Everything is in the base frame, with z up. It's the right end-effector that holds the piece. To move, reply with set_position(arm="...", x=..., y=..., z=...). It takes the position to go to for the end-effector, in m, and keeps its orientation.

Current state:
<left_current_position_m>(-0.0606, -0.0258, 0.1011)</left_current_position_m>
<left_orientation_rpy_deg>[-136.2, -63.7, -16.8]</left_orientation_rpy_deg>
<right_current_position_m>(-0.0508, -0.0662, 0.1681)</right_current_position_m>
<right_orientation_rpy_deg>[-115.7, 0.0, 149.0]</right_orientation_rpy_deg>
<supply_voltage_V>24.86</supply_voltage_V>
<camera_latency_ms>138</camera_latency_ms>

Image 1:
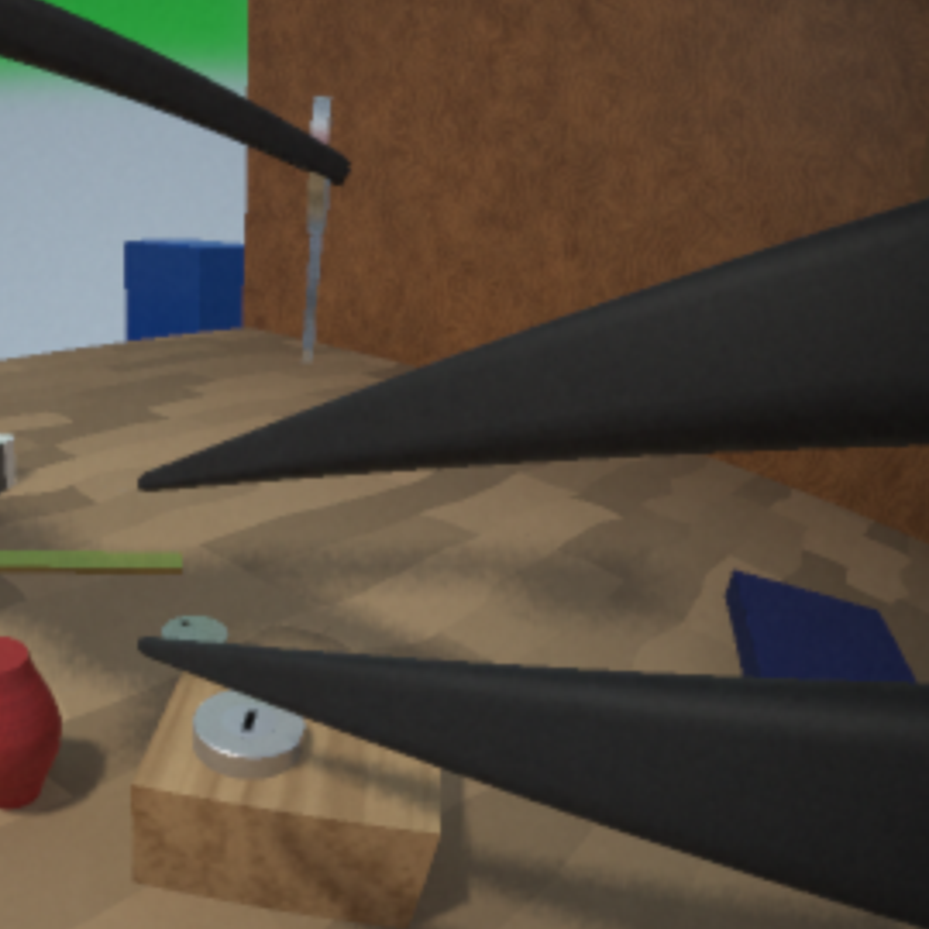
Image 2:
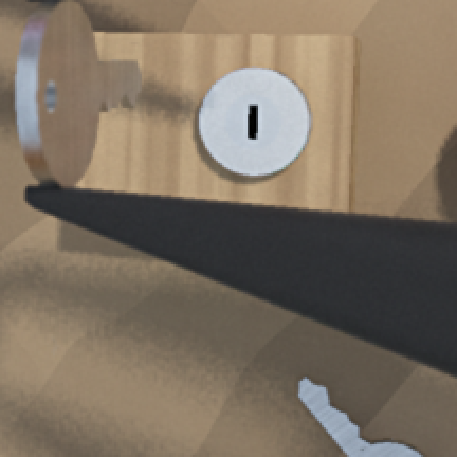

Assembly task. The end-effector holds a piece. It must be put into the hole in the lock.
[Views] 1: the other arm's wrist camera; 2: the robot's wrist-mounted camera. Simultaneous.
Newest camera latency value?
138 ms
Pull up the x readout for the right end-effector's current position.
-0.0508
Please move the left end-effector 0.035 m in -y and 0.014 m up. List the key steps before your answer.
Now at (-0.0606, -0.0258, 0.1011)
Move by (0.0000, -0.0350, 0.0140)
x: -0.0606 + 0.0000 = -0.0606
y: -0.0258 - 0.0350 = -0.0608
z: 0.1011 + 0.0140 = 0.1151
=> set_position(arm="left", x=-0.0606, y=-0.0608, z=0.1151)
